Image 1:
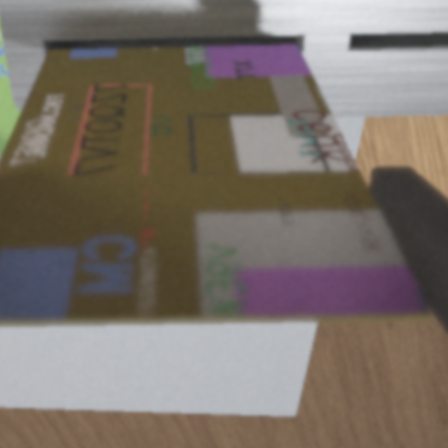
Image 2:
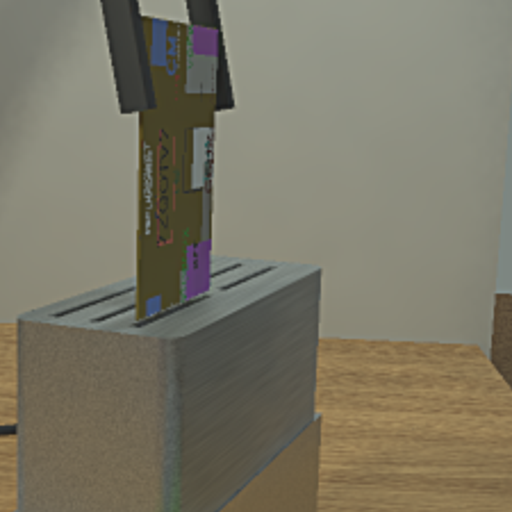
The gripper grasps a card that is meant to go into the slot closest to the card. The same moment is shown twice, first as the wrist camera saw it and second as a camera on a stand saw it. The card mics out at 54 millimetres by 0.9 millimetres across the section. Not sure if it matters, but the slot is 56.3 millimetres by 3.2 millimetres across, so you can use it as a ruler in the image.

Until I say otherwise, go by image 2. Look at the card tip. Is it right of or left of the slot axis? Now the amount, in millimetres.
0.1 mm right
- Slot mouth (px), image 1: (173, 46)
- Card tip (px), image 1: (173, 49)
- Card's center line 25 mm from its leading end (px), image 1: (173, 95)
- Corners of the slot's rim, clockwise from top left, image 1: (43, 41), (303, 36), (302, 50), (45, 55)
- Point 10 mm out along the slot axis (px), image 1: (173, 62)
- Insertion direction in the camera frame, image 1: [0.00, -0.55, 0.83]
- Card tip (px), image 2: (175, 304)
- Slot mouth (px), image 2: (175, 309)
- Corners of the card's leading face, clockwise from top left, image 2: (137, 319), (205, 290), (208, 291), (140, 320)
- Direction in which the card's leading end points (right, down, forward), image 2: [-0.03, 0.98, 0.17]
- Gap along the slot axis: 1.6 mm
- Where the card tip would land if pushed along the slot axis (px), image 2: (175, 309)
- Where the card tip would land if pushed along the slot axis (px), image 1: (173, 46)
